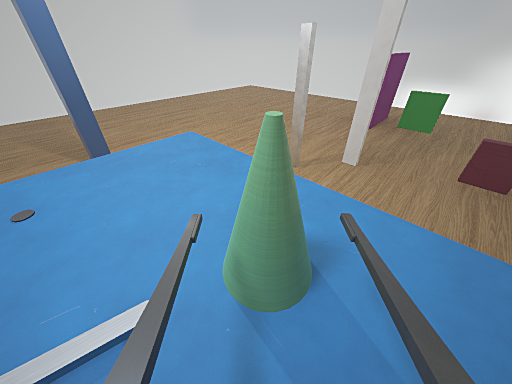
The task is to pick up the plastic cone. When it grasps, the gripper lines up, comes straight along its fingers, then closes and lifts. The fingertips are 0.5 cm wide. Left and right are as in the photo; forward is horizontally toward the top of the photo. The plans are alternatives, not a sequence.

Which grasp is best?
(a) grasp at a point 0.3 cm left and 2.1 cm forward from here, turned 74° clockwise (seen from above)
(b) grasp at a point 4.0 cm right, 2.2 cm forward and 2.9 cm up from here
(a)

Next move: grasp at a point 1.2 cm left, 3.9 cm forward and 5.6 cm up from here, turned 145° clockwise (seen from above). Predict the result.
The fingers miss it, and close on air.

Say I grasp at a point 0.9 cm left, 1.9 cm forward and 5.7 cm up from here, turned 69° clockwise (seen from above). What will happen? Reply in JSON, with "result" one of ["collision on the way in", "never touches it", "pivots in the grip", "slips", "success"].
{"result": "never touches it"}

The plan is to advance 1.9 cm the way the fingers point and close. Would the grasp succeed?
Yes
